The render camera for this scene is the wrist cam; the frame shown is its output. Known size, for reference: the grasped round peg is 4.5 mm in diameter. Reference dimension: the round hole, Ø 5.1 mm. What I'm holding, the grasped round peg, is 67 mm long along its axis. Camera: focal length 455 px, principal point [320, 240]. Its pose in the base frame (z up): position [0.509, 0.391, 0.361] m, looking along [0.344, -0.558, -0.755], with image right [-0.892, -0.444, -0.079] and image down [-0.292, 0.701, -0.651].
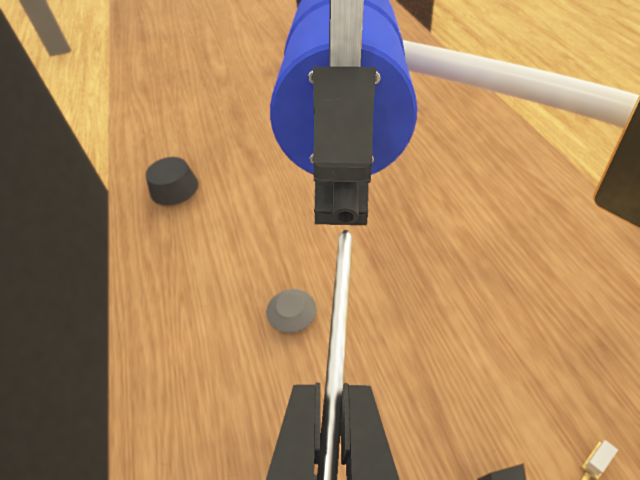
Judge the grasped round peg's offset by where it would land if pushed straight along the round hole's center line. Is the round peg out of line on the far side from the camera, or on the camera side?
On the far side from the camera, 3 mm.

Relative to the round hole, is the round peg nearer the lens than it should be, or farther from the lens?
Farther

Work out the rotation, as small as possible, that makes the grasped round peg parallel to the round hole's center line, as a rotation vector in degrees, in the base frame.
[3, 1, 3]

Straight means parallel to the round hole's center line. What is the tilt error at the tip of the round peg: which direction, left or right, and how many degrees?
Right, 3°

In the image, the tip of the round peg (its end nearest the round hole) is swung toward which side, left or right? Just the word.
right

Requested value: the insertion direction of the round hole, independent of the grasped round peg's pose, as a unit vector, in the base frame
[0.40, -0.91, 0.08]

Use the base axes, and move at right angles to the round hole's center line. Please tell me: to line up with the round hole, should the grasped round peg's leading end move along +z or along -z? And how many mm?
+z, 3 mm

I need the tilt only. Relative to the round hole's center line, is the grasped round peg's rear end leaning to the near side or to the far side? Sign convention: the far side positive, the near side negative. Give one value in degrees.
3

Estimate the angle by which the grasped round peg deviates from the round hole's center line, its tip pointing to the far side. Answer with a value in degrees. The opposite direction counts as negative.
-3
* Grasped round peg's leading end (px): [346, 231]
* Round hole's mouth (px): [345, 217]
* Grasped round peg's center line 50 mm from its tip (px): [332, 404]
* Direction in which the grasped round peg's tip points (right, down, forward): [0.09, -0.84, 0.54]
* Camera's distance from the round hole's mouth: 13.6 cm
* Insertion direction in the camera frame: [0.04, -0.81, 0.59]
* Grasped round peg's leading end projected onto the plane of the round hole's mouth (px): [346, 222]
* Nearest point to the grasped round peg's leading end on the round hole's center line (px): [345, 225]
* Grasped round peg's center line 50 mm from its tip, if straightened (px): [344, 402]
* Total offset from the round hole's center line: 3 mm
